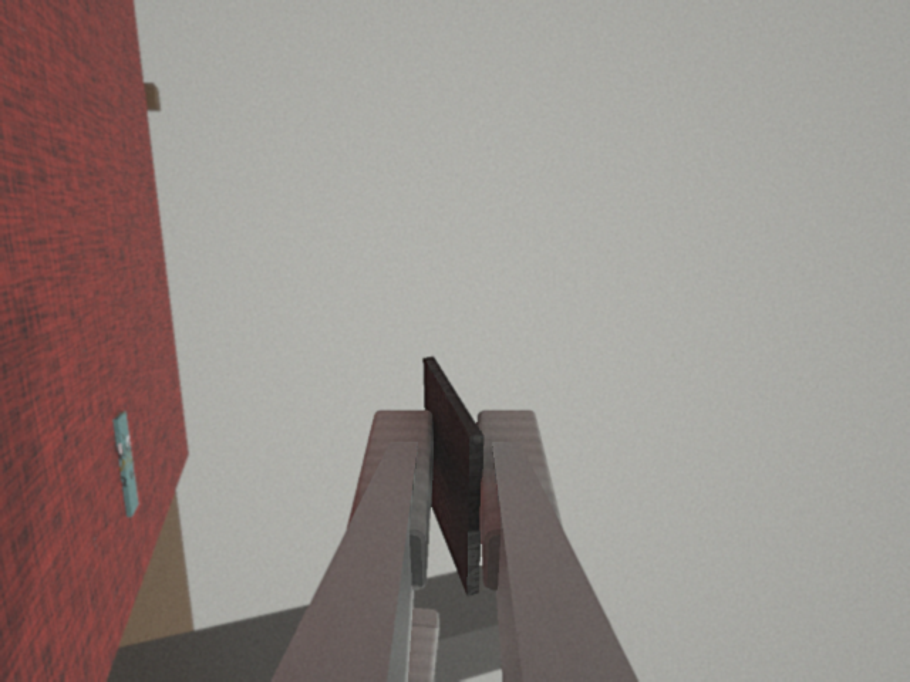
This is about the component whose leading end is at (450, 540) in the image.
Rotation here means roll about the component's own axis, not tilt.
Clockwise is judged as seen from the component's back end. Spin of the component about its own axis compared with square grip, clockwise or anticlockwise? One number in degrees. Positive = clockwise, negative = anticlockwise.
-18
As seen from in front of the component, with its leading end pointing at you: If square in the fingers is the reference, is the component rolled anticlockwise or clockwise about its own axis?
Clockwise
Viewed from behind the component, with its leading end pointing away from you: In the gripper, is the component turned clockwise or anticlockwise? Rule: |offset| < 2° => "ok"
Anticlockwise
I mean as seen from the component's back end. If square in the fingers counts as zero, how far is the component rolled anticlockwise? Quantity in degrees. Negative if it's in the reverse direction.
18
